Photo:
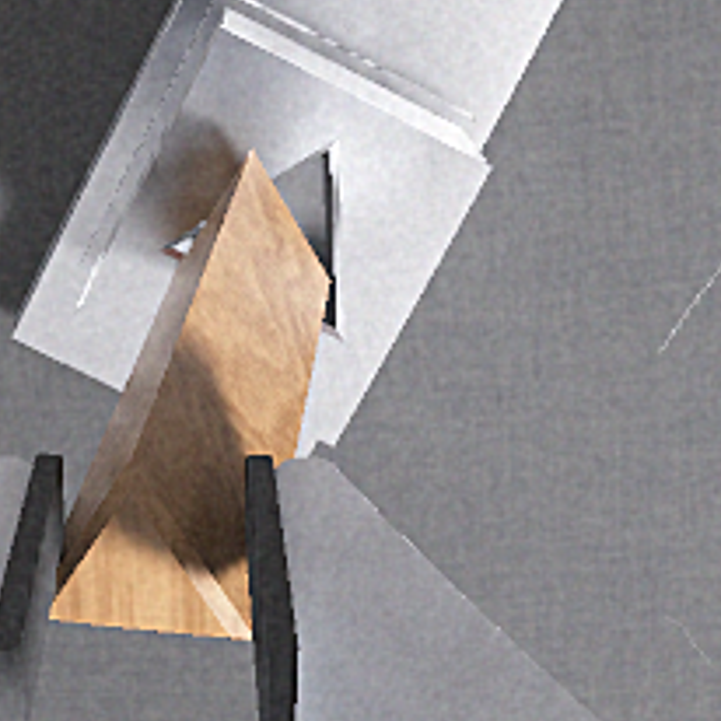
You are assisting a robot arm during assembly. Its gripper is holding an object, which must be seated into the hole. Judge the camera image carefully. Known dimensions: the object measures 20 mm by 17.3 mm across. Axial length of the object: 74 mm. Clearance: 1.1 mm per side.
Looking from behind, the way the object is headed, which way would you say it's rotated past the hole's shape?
Counterclockwise.
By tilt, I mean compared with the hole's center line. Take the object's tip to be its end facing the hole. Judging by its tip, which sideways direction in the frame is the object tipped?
Right
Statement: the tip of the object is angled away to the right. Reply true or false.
true
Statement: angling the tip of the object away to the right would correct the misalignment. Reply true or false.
false
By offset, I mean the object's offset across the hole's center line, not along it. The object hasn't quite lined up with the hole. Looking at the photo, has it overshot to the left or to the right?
It has overshot to the left.
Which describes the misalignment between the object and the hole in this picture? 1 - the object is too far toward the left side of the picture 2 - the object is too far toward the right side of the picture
1
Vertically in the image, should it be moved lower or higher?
Lower
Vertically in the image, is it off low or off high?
High
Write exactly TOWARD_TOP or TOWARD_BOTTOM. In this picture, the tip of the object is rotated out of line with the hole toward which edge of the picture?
TOWARD_TOP
